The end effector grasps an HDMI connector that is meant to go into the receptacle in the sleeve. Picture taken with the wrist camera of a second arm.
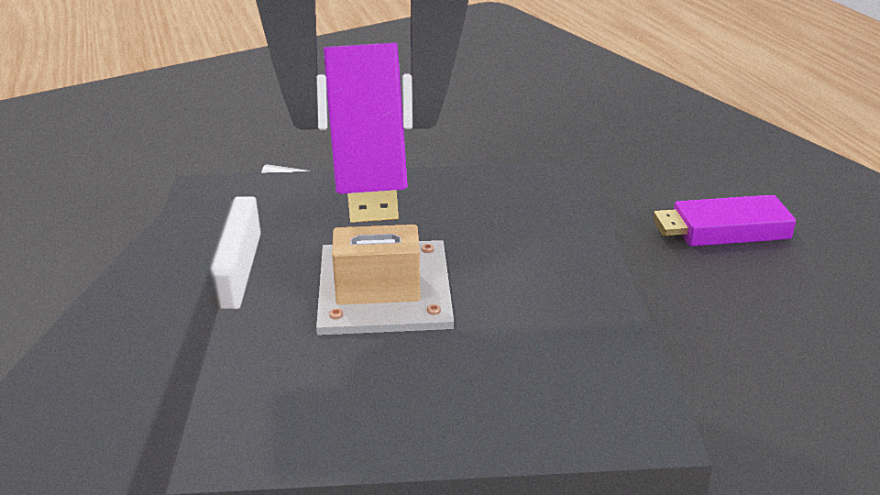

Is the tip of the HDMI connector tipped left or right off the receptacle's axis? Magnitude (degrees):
2 degrees right
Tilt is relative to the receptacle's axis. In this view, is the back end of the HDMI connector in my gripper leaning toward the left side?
Yes
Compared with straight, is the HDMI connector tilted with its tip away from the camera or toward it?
It's tilted with its tip toward the camera.
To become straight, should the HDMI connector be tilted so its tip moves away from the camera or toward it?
It should be tilted so its tip moves away from the camera.
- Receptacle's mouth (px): (375,239)
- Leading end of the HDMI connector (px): (374,219)
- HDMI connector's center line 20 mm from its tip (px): (369,151)
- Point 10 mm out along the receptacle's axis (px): (374,209)
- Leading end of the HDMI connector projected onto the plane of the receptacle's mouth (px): (375,239)
